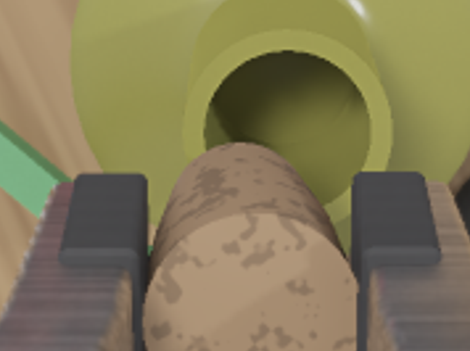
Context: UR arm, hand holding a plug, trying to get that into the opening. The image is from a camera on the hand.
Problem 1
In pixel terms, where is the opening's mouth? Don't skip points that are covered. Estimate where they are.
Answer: [287, 132]

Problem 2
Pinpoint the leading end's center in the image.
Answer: [238, 210]

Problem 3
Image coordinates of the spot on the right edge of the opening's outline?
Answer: [371, 129]

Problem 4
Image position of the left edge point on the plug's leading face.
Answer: [168, 215]

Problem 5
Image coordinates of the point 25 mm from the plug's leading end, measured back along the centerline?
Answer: [251, 309]

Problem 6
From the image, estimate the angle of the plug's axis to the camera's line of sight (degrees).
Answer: 23 degrees

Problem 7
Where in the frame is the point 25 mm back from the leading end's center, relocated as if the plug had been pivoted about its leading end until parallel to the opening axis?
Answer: [238, 304]

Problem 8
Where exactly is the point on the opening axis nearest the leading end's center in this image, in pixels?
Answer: [290, 165]

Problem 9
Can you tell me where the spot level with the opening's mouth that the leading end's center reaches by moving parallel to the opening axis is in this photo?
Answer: [239, 174]

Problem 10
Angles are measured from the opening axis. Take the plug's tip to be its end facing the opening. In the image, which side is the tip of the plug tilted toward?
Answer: Left

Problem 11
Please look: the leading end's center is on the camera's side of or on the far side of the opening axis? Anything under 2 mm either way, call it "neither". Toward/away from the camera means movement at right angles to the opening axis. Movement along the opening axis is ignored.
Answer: far side

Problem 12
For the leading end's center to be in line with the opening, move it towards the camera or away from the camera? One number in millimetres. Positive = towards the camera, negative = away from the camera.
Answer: 5

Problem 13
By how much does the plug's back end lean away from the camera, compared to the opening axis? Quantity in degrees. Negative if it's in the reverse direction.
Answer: 1

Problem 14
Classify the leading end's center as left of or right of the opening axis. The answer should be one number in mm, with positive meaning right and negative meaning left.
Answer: -7

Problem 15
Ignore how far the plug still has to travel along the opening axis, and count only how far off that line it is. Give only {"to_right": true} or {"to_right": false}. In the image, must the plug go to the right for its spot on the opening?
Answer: {"to_right": true}

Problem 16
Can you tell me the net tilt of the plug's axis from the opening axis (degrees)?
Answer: 3 degrees
